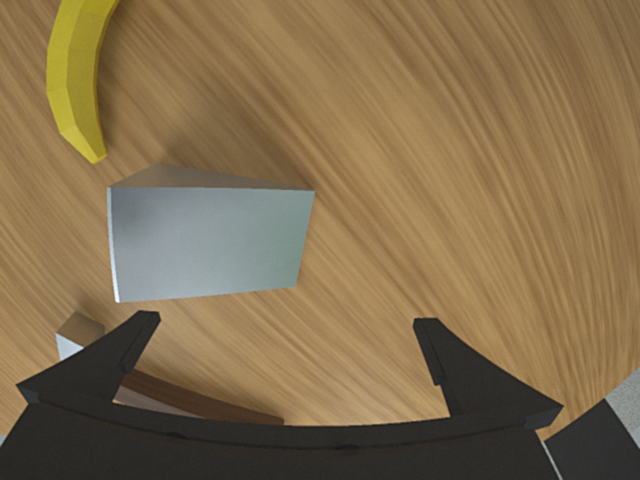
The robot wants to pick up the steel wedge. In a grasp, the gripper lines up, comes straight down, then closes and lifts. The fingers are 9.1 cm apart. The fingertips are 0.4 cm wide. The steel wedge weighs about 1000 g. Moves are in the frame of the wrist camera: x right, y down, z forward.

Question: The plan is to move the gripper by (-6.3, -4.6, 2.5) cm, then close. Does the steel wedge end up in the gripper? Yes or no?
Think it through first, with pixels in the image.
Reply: Open fingertips: (78, 204) and (248, 200)
Their height above the table: 3.3 cm
Way in: clear.
The fingers overlap it by 1.7 cm from their tips.
They meet a corner or a slope.
That's too steep for friction to hold.
Answer: No

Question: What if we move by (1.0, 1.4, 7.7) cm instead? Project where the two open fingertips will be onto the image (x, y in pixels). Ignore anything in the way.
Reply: (238, 311) and (393, 313)

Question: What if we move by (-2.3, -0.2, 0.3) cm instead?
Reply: (114, 305) and (347, 317)

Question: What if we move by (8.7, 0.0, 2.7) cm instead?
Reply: (387, 305) and (553, 296)

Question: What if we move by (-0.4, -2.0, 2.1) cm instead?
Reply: (172, 259) and (389, 263)

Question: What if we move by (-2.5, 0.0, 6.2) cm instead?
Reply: (172, 289) and (335, 294)

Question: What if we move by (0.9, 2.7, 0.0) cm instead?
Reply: (188, 384) and (430, 387)

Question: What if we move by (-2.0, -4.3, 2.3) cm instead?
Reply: (143, 206) and (350, 206)
